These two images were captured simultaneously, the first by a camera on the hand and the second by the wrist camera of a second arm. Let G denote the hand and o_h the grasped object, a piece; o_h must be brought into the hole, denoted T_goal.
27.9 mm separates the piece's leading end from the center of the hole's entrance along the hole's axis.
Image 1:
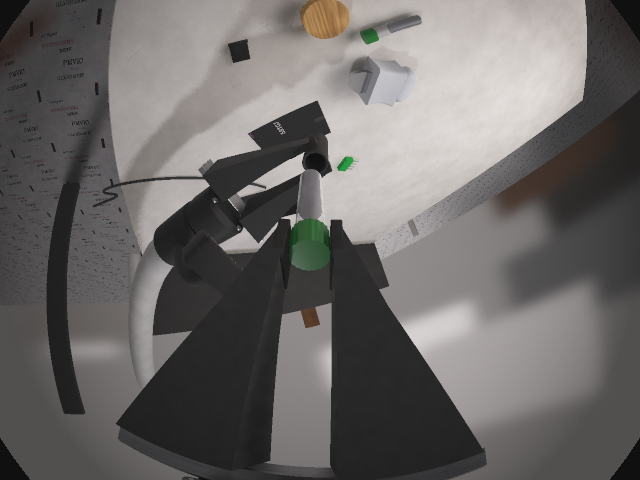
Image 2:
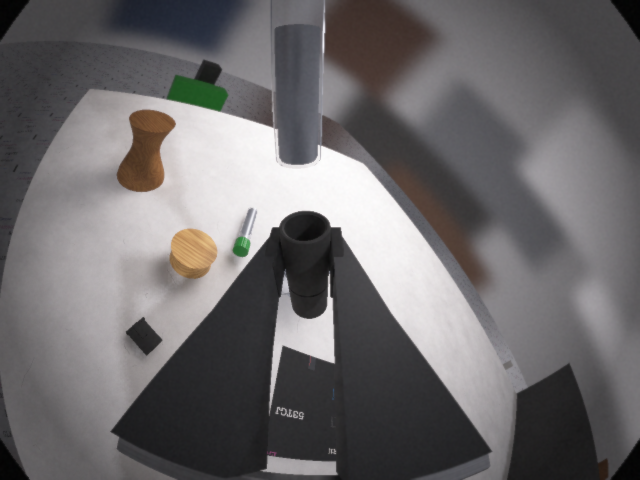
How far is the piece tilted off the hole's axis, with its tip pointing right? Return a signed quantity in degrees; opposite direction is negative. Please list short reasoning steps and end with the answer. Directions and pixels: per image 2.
Tip at (298, 161)
30 mm back along its center line: (297, 65)
If it were straight, that would be at (294, 65)
The difference has a component of 2.6 px right
At about 3.68 px/mm, that's 2.6 / 3.68 = 0.7 mm
Its tail end leans asin(0.7 / 30) = 1° that way, so its tip points left
Answer: -1
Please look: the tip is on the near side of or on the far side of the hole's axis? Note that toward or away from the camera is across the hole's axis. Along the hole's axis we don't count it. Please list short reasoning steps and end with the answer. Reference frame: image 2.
Image 2: tip at (298, 161), hole at (304, 225)
Image 1: tip at (310, 178), hole at (315, 163)
Let g be the gap along the axis, d the offset away from image 2's camera, and s the offset to the right in image 2
s ≈ -1.0 mm
In image 2 it looks 20.6 mm out along the axis: 0.77 g + 0.64 d = 20.6
In image 1 it looks 10.5 mm out along the axis: 0.37 g - 0.59 d + 0.72 s = 10.5
Solving: g = 28.0 mm, d = -1.5 mm
Answer: Near side
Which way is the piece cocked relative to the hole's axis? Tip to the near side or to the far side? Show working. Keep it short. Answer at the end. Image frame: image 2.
If it were straight, the piece would be seen about 66° from end-on
It's seen about 69° from end-on
Its tail end leans 69 - 66 = 3° to the far side, so its tip points to the near side
Answer: Near side
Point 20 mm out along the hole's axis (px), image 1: (314, 173)
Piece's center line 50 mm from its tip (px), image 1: (310, 221)
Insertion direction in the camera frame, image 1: [0.02, -0.65, 0.76]
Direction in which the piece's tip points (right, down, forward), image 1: [-0.03, -0.64, 0.76]
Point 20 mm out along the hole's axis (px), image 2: (302, 180)
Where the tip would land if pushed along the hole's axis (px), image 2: (302, 227)
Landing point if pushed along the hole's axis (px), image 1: (312, 163)
